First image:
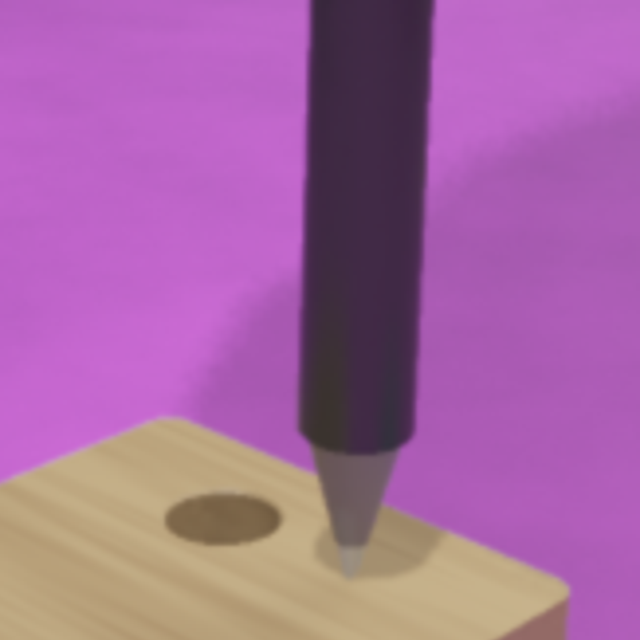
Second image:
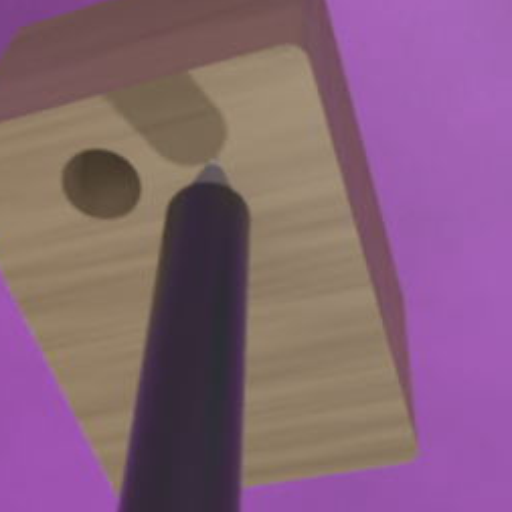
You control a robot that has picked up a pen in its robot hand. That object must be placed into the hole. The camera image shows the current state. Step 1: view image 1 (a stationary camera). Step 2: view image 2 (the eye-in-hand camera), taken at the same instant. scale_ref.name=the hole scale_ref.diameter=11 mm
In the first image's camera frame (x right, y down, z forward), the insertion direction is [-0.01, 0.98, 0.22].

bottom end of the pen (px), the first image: (350, 576)
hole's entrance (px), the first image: (222, 516)
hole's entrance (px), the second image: (100, 186)
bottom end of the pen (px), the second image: (213, 161)
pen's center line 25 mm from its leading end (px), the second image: (203, 268)
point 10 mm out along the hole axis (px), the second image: (86, 224)
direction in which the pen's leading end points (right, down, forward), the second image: [0.07, -0.60, 0.80]
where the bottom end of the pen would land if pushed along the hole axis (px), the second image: (213, 160)
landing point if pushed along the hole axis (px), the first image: (350, 577)

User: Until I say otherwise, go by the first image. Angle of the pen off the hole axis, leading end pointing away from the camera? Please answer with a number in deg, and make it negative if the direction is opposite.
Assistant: 3

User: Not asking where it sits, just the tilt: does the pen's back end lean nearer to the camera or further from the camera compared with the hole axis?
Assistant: nearer

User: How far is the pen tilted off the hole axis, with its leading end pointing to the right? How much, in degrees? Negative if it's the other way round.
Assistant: -1

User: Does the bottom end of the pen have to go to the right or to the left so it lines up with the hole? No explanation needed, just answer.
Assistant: left

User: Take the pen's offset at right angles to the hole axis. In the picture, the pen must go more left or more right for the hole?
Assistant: More left

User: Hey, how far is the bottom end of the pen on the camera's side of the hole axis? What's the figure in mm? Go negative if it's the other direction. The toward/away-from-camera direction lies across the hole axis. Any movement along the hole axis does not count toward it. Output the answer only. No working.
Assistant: 11.4
